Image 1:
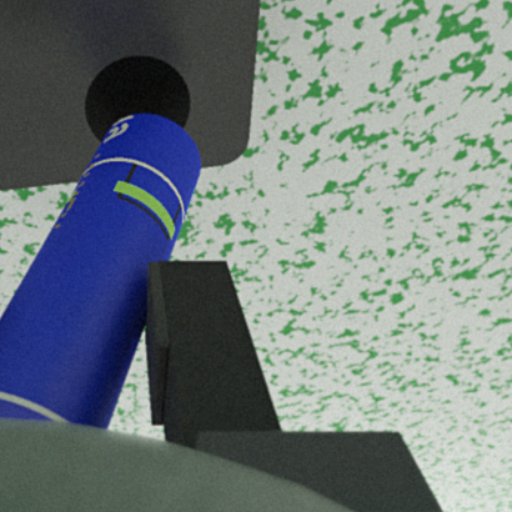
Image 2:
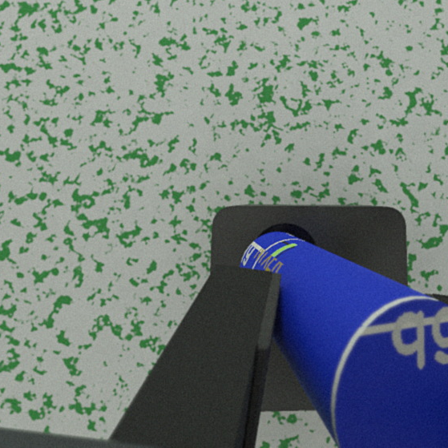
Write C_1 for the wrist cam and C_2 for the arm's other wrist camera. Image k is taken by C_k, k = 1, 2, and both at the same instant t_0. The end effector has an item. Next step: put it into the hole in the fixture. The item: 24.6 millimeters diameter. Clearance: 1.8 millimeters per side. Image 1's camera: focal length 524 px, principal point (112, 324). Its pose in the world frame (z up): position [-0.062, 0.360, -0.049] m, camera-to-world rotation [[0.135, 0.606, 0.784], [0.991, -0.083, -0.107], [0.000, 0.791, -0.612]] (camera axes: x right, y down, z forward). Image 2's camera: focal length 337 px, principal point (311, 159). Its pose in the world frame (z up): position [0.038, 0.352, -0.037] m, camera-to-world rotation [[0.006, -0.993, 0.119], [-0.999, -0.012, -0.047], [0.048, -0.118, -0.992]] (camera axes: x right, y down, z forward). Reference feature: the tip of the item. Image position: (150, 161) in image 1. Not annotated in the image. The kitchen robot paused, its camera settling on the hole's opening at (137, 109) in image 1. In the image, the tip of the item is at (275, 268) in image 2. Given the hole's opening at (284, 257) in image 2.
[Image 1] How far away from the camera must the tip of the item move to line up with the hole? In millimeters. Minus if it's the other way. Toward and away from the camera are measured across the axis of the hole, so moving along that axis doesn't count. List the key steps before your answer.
Tip at (150, 161), hole at (137, 109)
Gap along the axis ≈ 23.5 mm
Pushed straight in, it lands at (146, 109)
Its miss has a component of 1.0 px away from the camera
Scale that way ≈ 3.49 px/mm
Offset = 1.0 / 3.49 = 0.3 mm
Answer: -0.3
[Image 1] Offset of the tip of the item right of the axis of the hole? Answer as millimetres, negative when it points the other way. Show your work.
Tip at (150, 161), hole at (137, 109)
Gap along the axis ≈ 23.5 mm
Pushed straight in, it lands at (146, 109)
Its miss has a component of 9.0 px right
Scale that way ≈ 3.75 px/mm
Offset = 9.0 / 3.75 = 2.4 mm
Answer: 2.4
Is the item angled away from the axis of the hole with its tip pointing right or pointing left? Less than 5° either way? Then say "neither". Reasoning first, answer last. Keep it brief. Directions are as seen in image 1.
Tip at (150, 161)
50 mm back along its center line: (77, 318)
If it were straight, that would be at (162, 327)
The difference has a component of 84.4 px left
At about 5.43 px/mm, that's 84.4 / 5.43 = 15.5 mm
Its back end leans asin(15.5 / 50) = 18° that way, so its tip points right
Answer: right
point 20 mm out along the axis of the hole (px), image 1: (139, 153)
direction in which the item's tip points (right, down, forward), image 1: [0.31, -0.76, 0.57]
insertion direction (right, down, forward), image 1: [0.00, -0.79, 0.61]
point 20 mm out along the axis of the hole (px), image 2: (282, 267)
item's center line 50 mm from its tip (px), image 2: (337, 322)
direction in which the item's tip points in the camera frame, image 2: [-0.36, 0.08, 0.93]
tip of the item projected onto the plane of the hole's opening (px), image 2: (278, 256)
